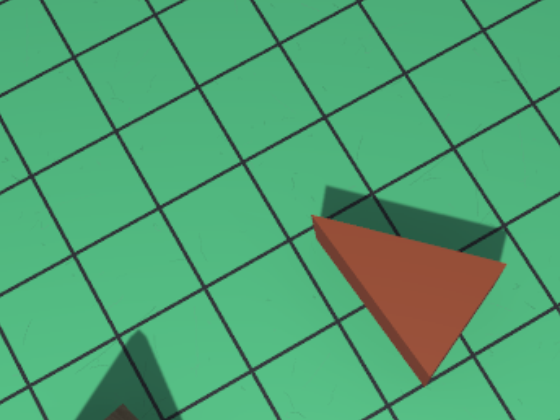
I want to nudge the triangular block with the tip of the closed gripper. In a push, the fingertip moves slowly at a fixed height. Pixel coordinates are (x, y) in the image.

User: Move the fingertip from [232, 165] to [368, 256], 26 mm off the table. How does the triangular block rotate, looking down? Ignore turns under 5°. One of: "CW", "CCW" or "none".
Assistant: none

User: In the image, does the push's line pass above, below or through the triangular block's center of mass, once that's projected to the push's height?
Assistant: Through it

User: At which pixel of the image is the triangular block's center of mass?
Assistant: [413, 293]

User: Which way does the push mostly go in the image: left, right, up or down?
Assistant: right
